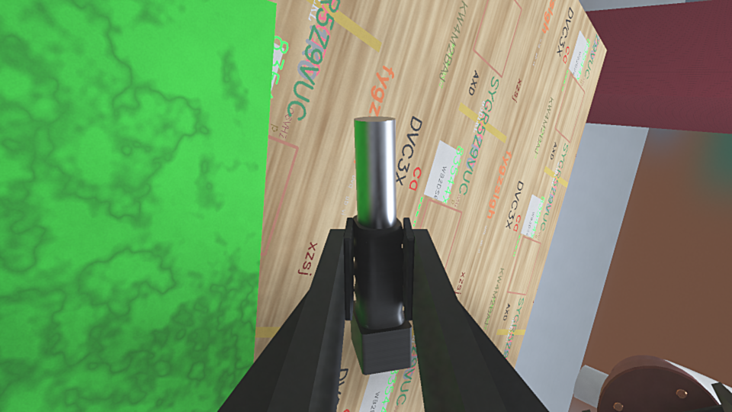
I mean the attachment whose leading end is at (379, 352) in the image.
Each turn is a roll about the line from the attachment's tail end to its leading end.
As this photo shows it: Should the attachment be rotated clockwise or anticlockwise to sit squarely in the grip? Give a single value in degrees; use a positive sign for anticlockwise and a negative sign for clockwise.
-12.6
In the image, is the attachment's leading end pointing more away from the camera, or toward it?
Away
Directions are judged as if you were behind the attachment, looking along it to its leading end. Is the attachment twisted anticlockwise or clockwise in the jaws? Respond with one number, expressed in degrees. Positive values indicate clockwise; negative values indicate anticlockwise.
-12.6
